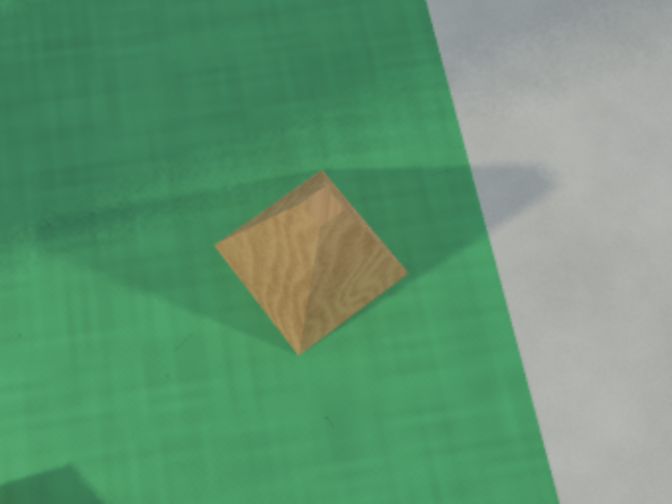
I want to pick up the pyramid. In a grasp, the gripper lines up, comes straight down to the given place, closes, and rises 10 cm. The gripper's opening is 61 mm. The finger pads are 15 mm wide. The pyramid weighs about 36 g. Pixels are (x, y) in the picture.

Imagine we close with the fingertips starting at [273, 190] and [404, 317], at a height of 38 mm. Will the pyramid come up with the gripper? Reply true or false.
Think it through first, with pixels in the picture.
Way in: clear.
The fingers overlap it by 18 mm from their tips.
Width at the pads: 22 mm
Once gripped, the pads press on it about 20° from head-on.
Weight: about 36 g
Center of mass: [313, 244], 3 mm horizontally from the middle of where it's gripped
The pads can hold that.
Answer: true
